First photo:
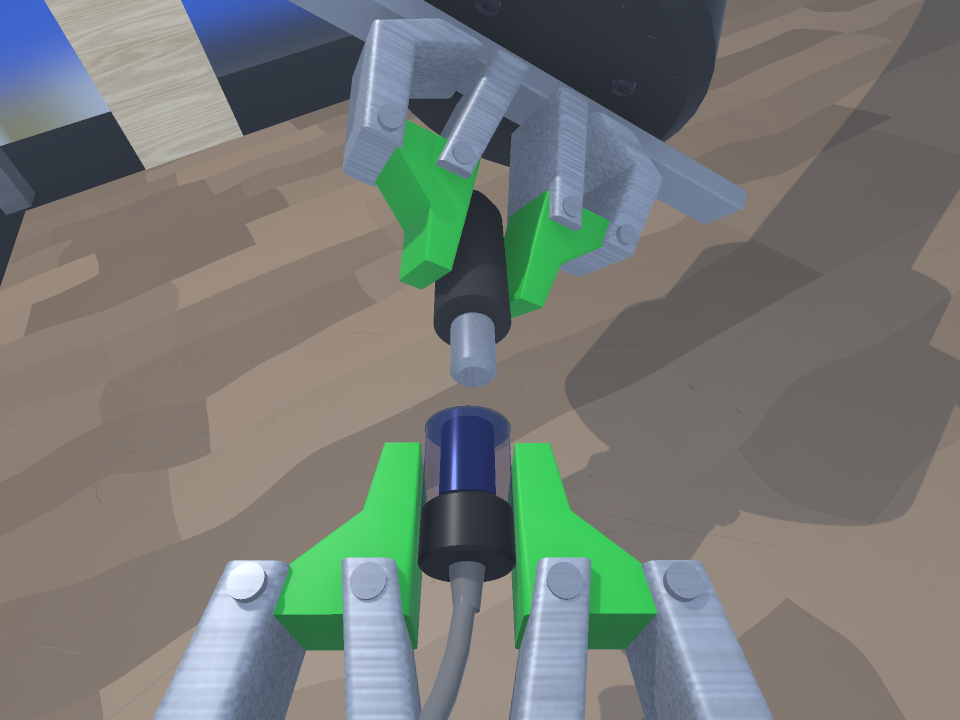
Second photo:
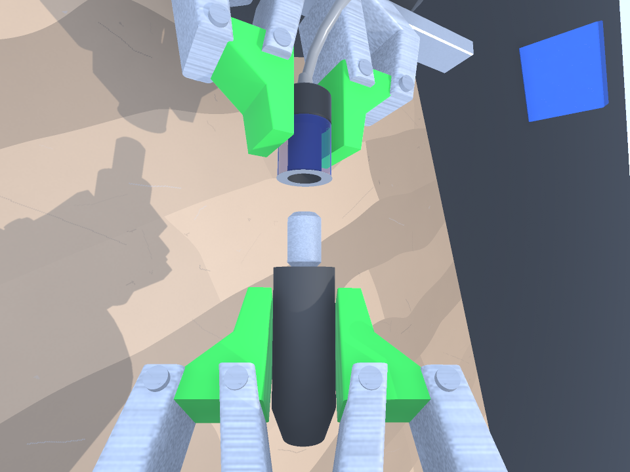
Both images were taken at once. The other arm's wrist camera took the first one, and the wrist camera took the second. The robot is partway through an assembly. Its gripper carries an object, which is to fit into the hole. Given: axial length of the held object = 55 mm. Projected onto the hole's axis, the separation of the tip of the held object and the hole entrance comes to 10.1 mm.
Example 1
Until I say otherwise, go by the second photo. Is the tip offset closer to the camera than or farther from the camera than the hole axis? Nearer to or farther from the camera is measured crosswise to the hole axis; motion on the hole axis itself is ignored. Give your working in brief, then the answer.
The second photo: tip at (304, 213), hole at (304, 178)
The first photo: tip at (473, 377), hole at (467, 430)
Let g be the gap along the axis, d the offset away from the second photo's camera, and s the offset to the right in the second photo
s ≈ 0.1 mm
In the second photo it looks 8.9 mm out along the axis: 0.95 g + 0.3 d = 8.9
In the first photo it looks 9.6 mm out along the axis: 0.84 g - 0.48 d + 0.25 s = 9.6
Solving: g = 10.1 mm, d = -2.3 mm
=> Closer
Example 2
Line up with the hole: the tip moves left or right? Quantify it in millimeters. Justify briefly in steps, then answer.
Tip at (304, 213), hole at (304, 178)
Gap along the axis ≈ 10.1 mm
Pushed straight in, it lands at (304, 175)
Its miss has a component of 0.3 px right
Scale that way ≈ 3.75 px/mm
Offset = 0.3 / 3.75 = 0.1 mm
=> Left, 0.1 mm
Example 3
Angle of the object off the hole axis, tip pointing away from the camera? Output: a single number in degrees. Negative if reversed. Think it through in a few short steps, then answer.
If it were straight, the object would be seen about 78° from end-on
It's seen about 80° from end-on
Its rear end leans 80 - 78 = 2° farther from the camera, so its tip points closer to the camera
=> -2
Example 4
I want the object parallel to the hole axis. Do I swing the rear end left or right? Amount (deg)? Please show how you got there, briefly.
Tip at (304, 213)
50 mm back along its center line: (303, 415)
If it were straight, that would be at (302, 417)
The difference has a component of 1.1 px right
At about 4.15 px/mm, that's 1.1 / 4.15 = 0.3 mm
Its rear end leans asin(0.3 / 50) = 0° that way
=> 0 deg
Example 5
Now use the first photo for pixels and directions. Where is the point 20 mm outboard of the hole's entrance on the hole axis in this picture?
(468, 344)
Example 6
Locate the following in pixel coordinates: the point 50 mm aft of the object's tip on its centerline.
(469, 219)
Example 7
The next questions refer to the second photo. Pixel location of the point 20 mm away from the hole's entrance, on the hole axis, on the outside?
(303, 252)
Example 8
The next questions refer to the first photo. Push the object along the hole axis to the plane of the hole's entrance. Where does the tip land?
(473, 423)
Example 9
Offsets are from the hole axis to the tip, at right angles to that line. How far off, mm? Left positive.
-1.0 mm
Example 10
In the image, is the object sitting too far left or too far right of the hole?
Right
